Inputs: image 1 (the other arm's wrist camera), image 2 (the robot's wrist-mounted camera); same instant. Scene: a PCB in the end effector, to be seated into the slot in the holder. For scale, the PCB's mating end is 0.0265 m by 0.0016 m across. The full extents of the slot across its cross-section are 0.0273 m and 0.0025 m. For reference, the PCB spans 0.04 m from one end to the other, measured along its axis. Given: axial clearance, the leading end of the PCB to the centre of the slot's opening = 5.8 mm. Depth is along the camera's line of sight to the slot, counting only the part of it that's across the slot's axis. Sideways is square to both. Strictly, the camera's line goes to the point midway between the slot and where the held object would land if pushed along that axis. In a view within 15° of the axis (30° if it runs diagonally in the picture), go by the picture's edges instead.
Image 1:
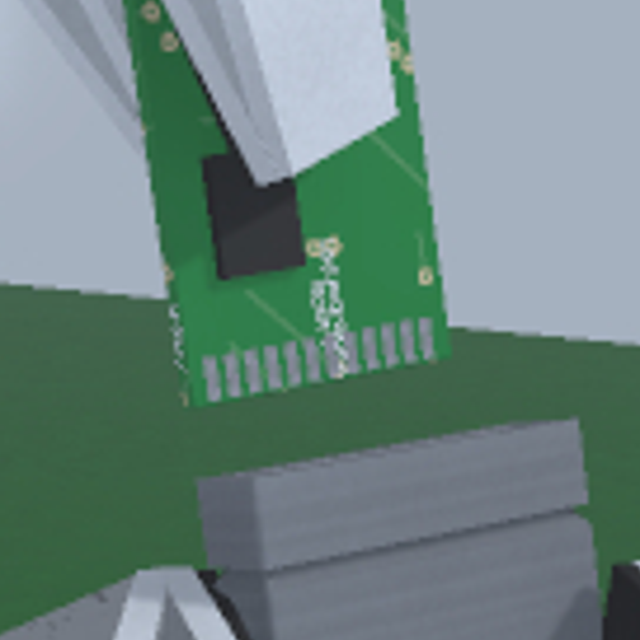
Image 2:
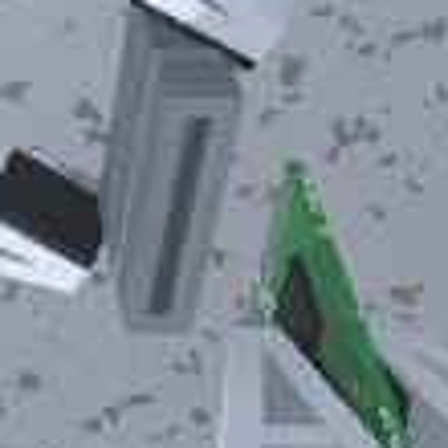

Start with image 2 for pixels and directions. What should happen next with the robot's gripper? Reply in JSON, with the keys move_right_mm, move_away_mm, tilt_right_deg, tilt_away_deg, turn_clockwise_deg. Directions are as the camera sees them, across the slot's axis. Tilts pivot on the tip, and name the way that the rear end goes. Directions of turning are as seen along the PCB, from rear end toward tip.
{"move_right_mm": -7.3, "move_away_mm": -3.4, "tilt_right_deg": 0, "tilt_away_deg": 2, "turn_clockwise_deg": -1}
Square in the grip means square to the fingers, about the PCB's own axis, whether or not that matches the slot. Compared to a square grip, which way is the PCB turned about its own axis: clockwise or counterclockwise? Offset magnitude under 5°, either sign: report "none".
none
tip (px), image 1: (322, 383)
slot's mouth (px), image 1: (391, 448)
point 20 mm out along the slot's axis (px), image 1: (359, 201)
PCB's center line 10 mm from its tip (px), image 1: (305, 266)
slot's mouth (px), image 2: (180, 224)
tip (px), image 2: (266, 262)
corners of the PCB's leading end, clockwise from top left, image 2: (286, 158), (302, 159), (249, 354), (234, 354)
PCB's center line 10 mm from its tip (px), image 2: (287, 326)
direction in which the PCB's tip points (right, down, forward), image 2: [0.00, -0.67, 0.74]
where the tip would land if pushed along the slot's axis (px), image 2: (255, 226)
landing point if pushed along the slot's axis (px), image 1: (331, 451)
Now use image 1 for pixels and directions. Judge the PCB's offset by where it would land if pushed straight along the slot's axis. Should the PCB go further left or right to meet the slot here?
right
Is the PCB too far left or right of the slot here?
left
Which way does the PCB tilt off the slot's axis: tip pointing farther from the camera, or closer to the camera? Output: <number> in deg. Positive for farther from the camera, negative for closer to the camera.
2
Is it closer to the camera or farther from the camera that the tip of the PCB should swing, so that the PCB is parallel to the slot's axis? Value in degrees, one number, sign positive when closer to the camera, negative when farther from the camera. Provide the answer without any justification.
2
